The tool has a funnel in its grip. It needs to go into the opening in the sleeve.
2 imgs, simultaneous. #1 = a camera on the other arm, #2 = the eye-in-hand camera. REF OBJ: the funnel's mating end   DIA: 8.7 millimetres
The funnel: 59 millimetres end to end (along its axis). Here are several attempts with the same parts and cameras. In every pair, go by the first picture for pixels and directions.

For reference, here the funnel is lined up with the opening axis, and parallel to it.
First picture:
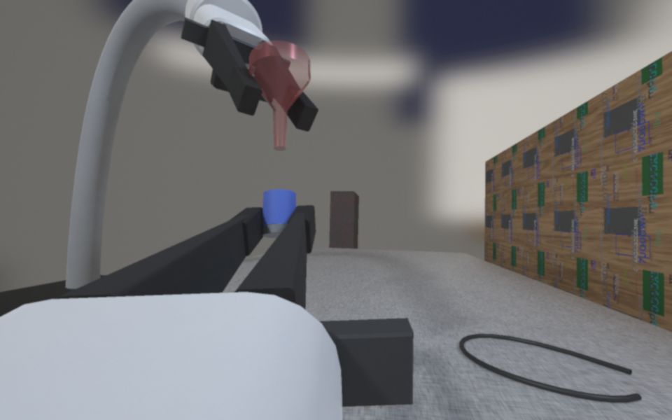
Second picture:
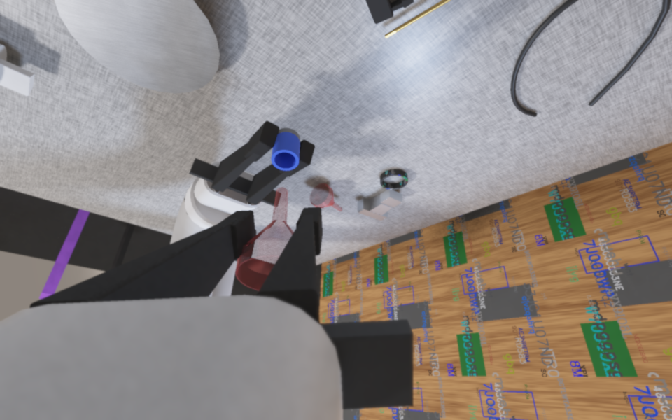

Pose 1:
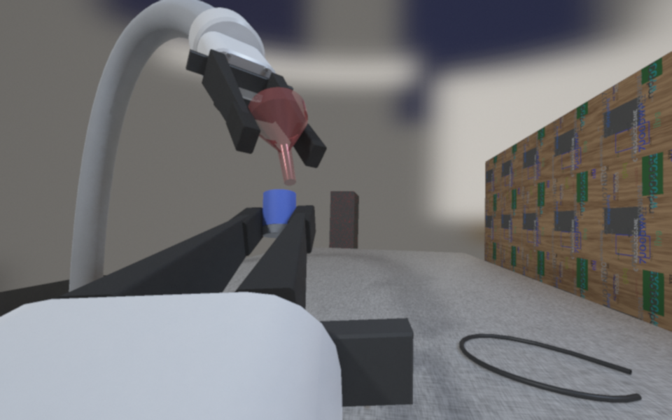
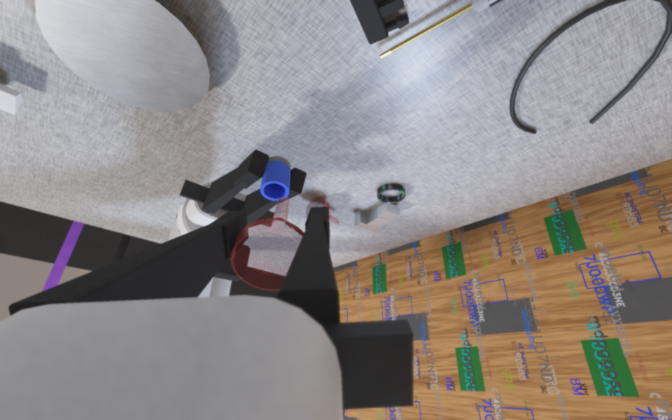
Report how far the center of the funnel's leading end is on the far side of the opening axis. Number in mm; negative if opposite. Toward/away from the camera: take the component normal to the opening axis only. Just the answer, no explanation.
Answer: 2.5
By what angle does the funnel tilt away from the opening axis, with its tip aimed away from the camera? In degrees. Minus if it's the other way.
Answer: -15.8

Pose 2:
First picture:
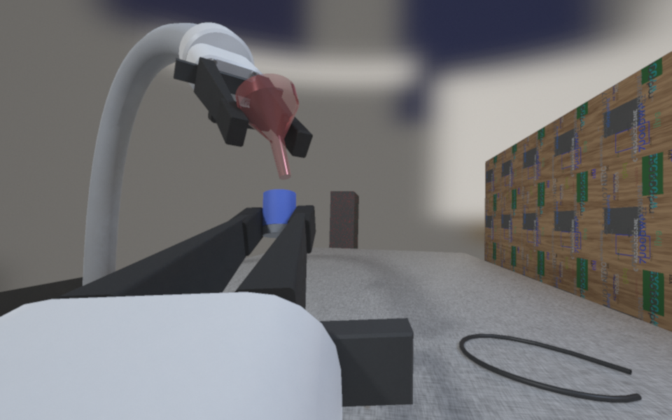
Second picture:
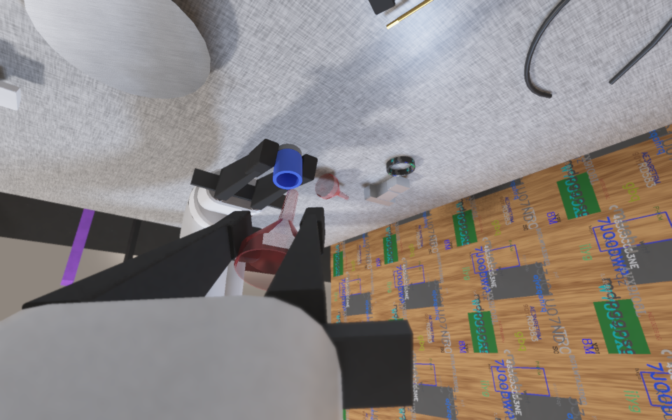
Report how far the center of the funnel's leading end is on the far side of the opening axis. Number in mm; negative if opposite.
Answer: 1.5
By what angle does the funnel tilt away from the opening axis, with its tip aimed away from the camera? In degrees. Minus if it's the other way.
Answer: -6.2

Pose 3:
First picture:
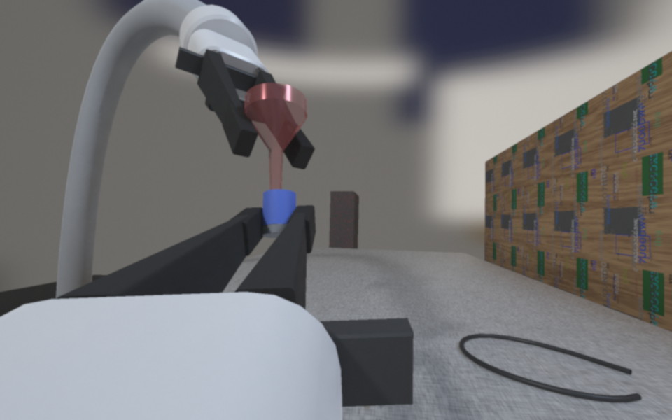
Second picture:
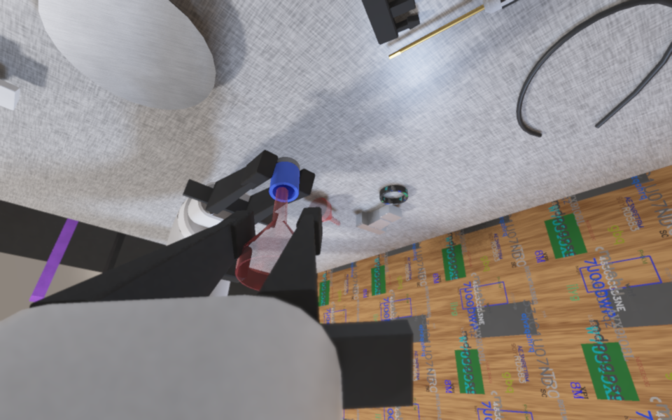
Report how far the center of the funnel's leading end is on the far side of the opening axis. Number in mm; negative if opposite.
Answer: 4.2
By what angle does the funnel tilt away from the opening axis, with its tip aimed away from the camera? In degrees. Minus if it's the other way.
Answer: -0.1

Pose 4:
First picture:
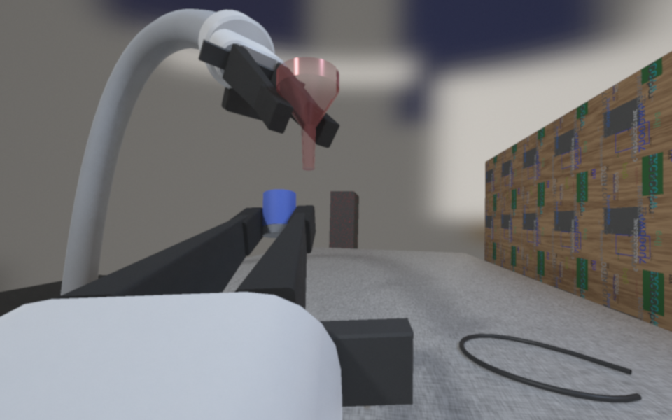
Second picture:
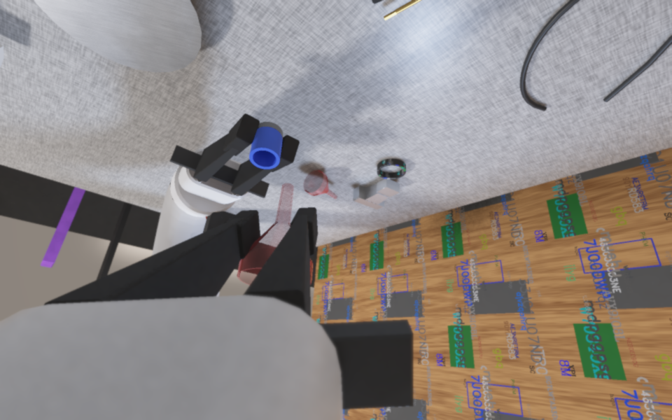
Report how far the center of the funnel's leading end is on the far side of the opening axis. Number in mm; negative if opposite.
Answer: 0.2
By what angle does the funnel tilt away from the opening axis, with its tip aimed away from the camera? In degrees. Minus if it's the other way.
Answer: 6.6

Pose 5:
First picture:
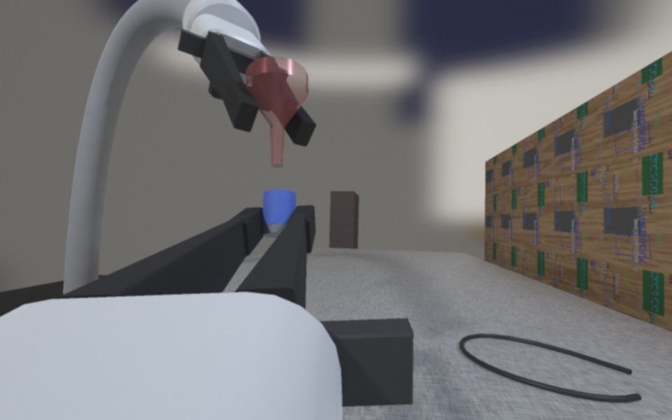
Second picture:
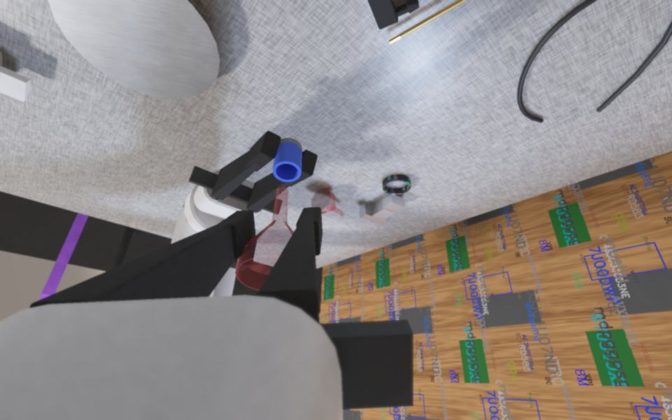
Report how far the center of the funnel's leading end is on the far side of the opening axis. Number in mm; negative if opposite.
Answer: -0.4
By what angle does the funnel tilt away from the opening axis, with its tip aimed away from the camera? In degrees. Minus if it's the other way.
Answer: 0.1
